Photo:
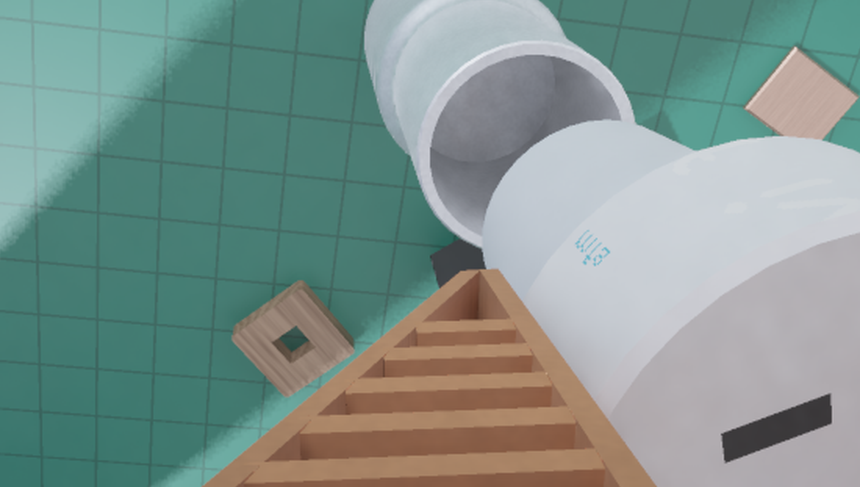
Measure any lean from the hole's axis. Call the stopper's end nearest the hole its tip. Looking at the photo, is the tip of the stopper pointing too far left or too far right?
It's pointing too far left.

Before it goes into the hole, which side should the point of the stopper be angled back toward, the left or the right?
It should be angled back toward the right.

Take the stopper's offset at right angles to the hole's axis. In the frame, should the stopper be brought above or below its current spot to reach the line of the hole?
Below

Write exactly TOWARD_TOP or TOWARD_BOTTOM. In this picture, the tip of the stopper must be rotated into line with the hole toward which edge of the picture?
TOWARD_BOTTOM
